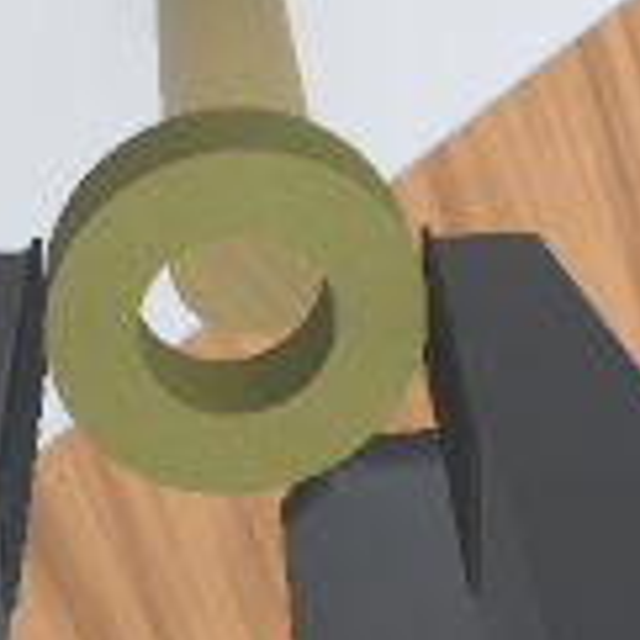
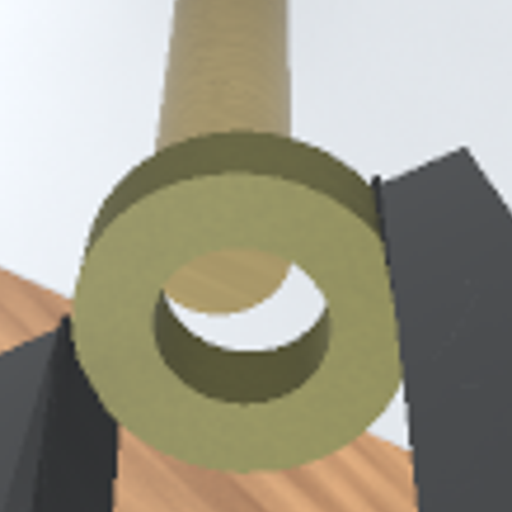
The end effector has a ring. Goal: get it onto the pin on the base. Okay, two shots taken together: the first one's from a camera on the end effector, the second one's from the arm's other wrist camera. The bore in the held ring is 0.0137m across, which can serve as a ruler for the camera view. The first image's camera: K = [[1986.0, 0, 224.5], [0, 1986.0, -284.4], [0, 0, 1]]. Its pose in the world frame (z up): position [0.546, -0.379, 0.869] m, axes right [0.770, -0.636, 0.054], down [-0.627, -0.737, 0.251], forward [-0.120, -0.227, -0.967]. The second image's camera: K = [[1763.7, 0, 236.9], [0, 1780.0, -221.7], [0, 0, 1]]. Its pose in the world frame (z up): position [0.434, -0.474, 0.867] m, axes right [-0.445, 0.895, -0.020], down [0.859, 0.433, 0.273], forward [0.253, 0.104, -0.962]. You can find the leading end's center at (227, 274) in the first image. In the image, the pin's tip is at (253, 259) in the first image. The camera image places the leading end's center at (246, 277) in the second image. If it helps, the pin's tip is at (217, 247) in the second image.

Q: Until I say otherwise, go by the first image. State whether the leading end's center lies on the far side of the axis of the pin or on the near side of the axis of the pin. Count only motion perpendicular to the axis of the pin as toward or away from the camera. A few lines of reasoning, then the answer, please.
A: The first image: leading end at (227, 274), pin at (253, 259)
The second image: leading end at (246, 277), pin at (217, 247)
Let g be the gap along the axis, d the offset away from the first image's camera, and s the offset to the right in the first image
s ≈ -2.0 mm
In the first image it looks 0.8 mm out along the axis: 0.5 g + 0.87 d + 0.01 s = 0.8
In the second image it looks 2.1 mm out along the axis: 0.51 g - 0.72 d + 0.47 s = 2.1
Solving: g = 4.0 mm, d = -1.4 mm
Answer: near side

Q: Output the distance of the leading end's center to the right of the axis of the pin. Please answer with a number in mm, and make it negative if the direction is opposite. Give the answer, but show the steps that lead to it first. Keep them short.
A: Leading end at (227, 274), pin at (253, 259)
Gap along the axis ≈ 4.0 mm
Pushed straight on, it lands at (224, 246)
Its miss has a component of 26.8 px left
Scale that way ≈ 13.63 px/mm
Offset = 26.8 / 13.63 = 2.0 mm
Answer: -2.0

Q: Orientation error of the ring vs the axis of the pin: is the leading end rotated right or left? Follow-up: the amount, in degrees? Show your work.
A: Leading end at (227, 274)
10 mm back along its center line: (242, 352)
If it were straight, that would be at (236, 353)
The difference has a component of 6.5 px right
At about 15.05 px/mm, that's 6.5 / 15.05 = 0.4 mm
Its back end leans asin(0.4 / 10) = 2° that way, so its leading end points left
Answer: left, 2 degrees
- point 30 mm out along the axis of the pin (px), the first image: (288, 522)
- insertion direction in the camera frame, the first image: [-0.05, -0.25, 0.97]
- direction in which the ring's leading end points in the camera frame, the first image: [-0.10, -0.25, 0.96]
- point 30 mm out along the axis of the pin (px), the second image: (204, 488)
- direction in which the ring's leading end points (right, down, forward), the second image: [0.06, -0.29, 0.95]
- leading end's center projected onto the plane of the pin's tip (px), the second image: (247, 250)
